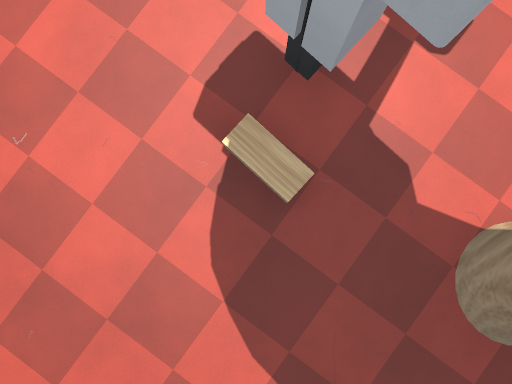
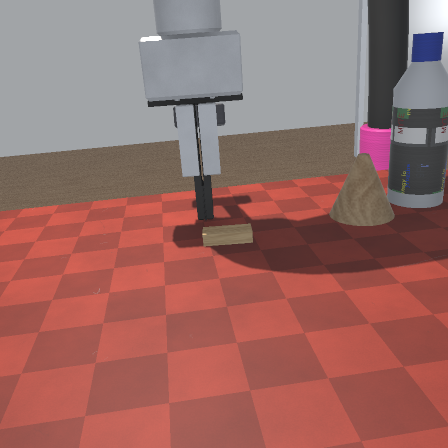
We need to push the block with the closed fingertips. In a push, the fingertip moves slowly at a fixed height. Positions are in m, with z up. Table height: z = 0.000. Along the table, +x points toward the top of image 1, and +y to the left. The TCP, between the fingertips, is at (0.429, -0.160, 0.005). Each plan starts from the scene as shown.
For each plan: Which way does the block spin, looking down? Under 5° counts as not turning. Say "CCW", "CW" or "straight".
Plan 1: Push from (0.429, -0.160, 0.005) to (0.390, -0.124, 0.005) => CCW
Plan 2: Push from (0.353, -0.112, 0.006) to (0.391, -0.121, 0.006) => CW
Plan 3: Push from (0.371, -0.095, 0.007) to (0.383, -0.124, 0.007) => CW
